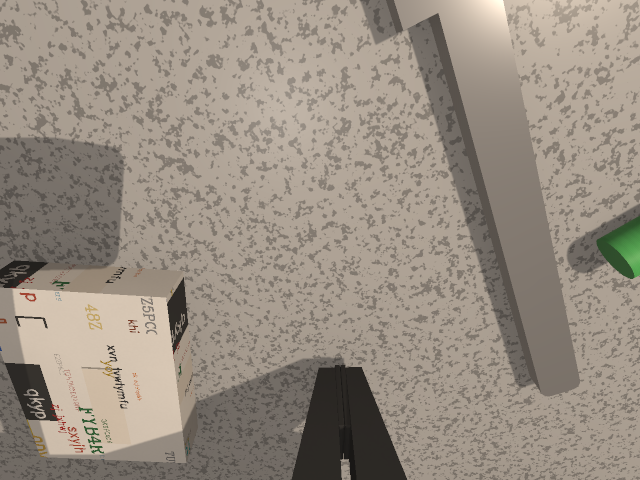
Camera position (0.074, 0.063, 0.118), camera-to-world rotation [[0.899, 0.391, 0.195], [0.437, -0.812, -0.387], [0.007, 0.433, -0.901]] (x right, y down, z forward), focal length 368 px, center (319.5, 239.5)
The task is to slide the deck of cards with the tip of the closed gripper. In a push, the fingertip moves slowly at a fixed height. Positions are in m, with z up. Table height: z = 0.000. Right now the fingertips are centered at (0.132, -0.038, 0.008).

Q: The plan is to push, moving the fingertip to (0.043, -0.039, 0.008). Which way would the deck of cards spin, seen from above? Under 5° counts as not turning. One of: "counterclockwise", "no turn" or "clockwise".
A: counterclockwise

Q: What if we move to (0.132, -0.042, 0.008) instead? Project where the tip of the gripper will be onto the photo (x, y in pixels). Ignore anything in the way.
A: (334, 387)
